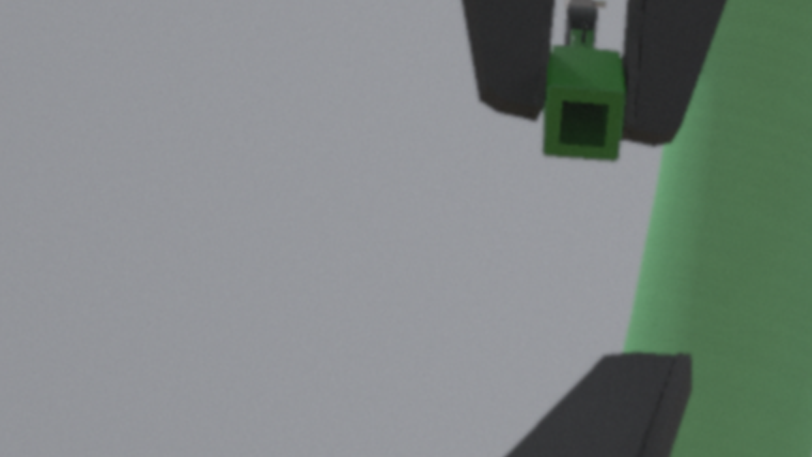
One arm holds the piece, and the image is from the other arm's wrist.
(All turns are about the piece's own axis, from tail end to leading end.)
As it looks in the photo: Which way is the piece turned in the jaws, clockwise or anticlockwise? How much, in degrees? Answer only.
10 deg anticlockwise
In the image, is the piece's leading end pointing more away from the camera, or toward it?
toward
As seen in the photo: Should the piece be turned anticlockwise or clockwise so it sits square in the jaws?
clockwise
